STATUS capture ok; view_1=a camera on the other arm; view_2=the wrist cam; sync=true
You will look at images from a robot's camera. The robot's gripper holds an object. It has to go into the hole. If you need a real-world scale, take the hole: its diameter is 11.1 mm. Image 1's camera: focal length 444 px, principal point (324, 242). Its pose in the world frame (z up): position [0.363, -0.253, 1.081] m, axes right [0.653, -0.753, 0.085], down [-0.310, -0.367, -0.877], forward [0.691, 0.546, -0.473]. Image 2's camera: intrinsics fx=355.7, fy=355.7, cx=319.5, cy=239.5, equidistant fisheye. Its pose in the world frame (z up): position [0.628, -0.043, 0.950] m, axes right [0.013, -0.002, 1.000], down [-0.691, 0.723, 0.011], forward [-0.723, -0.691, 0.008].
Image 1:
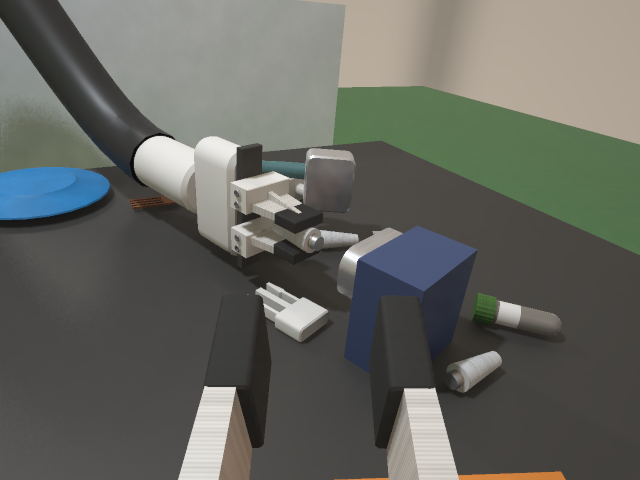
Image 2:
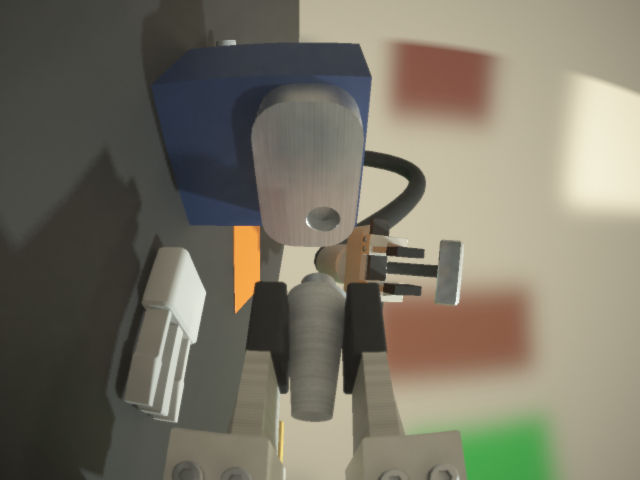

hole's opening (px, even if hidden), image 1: (353, 260)
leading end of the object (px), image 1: (319, 244)
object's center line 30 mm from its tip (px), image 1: (284, 228)
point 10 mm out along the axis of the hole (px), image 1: (339, 253)
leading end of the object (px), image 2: (318, 282)
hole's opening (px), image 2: (323, 219)
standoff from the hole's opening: 28 mm
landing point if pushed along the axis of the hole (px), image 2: (318, 215)
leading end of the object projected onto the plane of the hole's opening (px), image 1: (355, 261)
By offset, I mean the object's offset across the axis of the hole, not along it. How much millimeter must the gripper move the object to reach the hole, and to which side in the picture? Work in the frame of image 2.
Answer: 1 mm to the right
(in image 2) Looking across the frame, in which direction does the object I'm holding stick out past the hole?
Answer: To the left.
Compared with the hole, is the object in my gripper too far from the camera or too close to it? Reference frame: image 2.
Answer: It's too close to the camera.
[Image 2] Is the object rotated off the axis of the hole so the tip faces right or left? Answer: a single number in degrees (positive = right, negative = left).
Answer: +2
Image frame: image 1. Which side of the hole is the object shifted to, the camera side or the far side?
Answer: The far side, 2 mm.
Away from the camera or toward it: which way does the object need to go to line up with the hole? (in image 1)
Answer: toward
